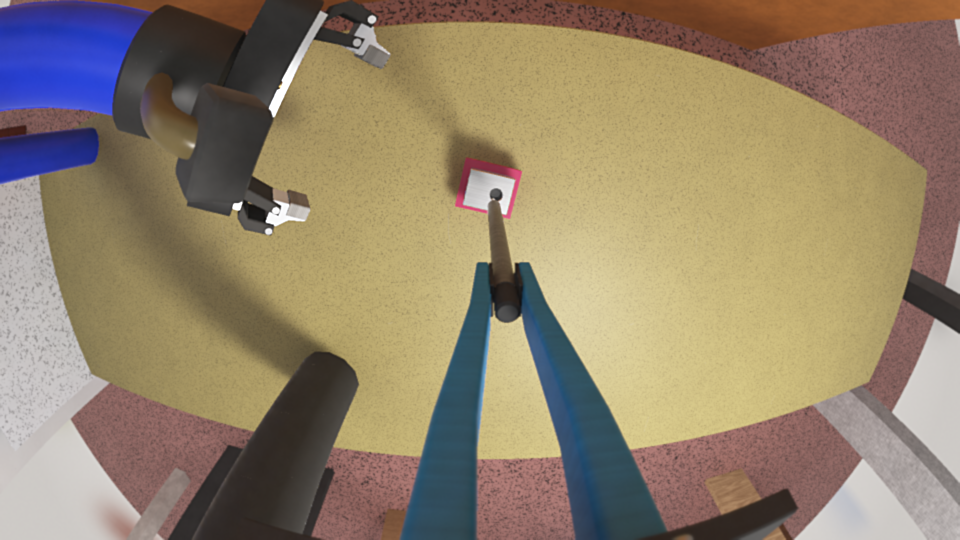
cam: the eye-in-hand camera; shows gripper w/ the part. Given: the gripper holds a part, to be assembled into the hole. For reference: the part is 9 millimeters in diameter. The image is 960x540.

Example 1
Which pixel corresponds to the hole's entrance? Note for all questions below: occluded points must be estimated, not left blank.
[496, 195]
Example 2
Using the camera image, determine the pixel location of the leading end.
[492, 198]
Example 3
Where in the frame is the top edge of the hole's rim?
[496, 188]
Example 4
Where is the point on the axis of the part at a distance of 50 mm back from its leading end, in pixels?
[495, 220]
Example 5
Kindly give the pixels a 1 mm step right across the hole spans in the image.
1.3
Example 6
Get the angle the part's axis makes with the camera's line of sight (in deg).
15°
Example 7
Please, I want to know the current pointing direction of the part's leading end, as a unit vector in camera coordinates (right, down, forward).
[0.00, -0.45, 0.90]
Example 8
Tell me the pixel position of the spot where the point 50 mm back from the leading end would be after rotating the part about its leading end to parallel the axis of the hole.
[495, 210]
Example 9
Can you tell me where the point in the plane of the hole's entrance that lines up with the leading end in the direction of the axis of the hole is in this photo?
[492, 195]
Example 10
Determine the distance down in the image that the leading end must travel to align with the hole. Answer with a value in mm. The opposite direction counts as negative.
-0.3
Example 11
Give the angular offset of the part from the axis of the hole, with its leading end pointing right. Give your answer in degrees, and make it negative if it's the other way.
0
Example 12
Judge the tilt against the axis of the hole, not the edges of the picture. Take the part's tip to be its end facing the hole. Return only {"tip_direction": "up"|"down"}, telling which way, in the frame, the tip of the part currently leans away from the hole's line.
{"tip_direction": "up"}
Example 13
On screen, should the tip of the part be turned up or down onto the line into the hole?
down
